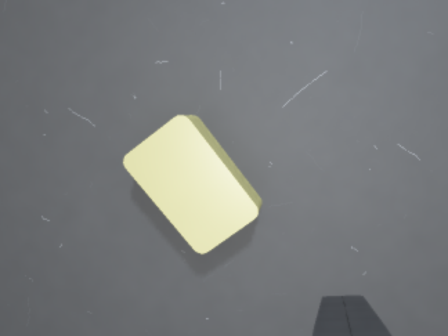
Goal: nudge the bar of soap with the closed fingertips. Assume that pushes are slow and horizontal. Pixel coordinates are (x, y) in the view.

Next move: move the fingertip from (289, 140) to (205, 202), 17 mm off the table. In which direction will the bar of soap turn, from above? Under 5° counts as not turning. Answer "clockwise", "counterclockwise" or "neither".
clockwise
